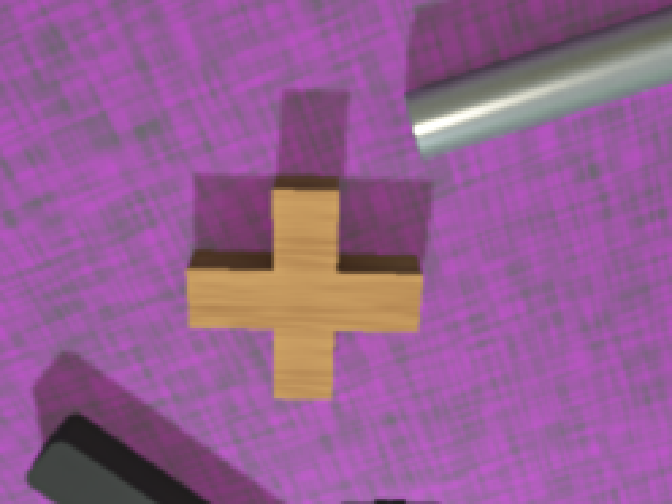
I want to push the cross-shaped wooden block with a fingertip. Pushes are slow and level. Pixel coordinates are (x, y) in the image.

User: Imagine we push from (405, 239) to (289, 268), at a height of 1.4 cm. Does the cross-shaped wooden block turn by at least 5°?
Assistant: Yes.
